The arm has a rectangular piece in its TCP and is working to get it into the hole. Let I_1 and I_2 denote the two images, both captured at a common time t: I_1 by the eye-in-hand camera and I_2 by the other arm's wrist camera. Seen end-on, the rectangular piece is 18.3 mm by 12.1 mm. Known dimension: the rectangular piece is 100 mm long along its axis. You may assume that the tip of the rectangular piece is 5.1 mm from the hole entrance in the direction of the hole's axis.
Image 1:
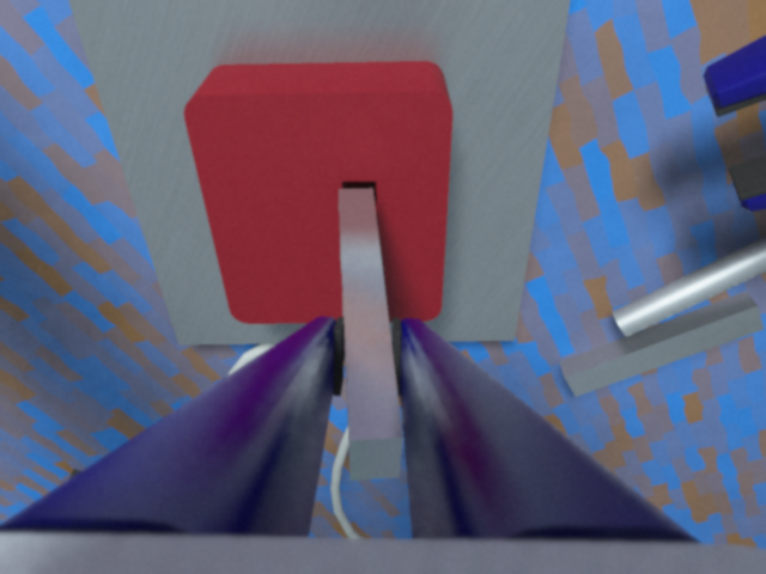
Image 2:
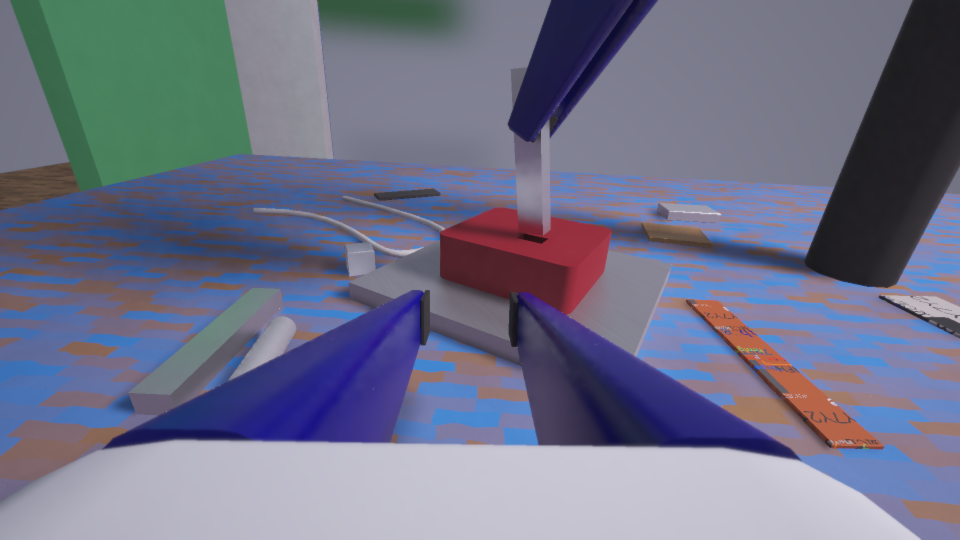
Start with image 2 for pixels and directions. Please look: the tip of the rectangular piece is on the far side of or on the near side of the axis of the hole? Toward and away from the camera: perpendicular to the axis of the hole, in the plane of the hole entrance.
Far side
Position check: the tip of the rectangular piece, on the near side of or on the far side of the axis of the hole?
Far side
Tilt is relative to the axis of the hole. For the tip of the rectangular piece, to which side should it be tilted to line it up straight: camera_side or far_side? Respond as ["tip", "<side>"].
["tip", "camera_side"]
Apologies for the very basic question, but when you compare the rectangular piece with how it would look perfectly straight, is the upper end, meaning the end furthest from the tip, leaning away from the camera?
No
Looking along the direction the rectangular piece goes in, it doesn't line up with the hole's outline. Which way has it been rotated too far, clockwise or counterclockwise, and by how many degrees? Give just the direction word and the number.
clockwise 2
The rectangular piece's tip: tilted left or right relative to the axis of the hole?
Right
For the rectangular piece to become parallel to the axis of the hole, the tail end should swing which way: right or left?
Right
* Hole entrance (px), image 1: [360, 203]
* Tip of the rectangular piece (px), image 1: [355, 210]
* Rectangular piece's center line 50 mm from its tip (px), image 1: [363, 308]
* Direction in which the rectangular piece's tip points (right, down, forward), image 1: [-0.08, -0.69, 0.72]
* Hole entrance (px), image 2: [532, 238]
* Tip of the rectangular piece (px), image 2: [534, 230]
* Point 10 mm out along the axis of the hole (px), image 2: [533, 224]
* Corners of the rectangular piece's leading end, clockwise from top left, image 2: [518, 232], [526, 226], [550, 229], [542, 235]
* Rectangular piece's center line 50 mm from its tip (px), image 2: [532, 156]
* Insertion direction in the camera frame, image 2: [-0.04, 0.91, 0.41]
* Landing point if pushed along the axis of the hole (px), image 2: [533, 237]
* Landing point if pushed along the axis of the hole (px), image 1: [356, 203]
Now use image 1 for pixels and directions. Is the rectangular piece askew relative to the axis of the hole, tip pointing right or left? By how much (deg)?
Left, 5°
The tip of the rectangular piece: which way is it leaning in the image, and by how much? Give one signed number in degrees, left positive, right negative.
5°
